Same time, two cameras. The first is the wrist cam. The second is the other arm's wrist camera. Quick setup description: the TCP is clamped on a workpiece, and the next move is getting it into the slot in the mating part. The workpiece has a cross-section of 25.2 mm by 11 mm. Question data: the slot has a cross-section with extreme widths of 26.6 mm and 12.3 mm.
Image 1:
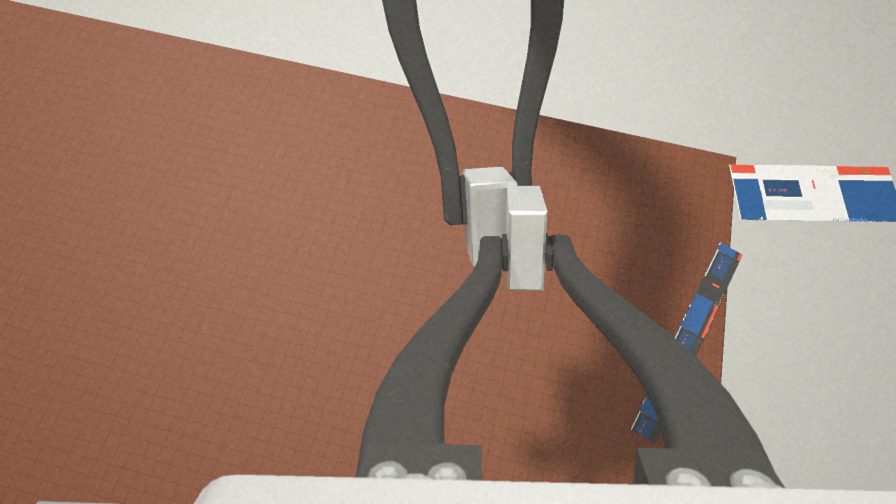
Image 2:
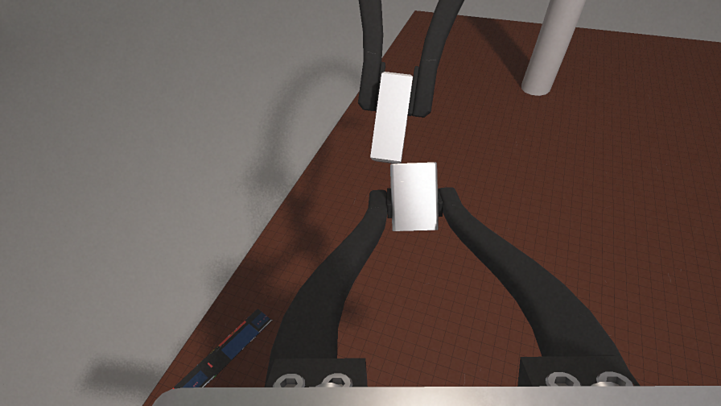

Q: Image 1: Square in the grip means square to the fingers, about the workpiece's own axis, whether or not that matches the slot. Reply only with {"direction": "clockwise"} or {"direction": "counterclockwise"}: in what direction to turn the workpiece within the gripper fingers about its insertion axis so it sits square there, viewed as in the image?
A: {"direction": "counterclockwise"}
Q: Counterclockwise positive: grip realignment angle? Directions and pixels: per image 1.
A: +2°
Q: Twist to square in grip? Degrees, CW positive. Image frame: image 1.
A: -2°
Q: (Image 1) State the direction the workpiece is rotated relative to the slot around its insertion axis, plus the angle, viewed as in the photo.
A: clockwise, 2°
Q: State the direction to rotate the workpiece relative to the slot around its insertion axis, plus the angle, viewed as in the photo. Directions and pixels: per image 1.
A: counterclockwise, 2°
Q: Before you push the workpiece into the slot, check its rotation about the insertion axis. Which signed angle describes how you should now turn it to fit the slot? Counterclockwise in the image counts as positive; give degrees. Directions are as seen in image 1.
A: +2°
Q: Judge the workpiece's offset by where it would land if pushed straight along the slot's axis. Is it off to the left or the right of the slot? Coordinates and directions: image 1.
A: right
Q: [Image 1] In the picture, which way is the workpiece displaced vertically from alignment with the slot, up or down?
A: Up
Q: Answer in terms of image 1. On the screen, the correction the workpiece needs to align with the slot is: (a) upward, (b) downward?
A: (b) downward
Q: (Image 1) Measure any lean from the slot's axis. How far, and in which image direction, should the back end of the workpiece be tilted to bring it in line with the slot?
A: 10° to the right
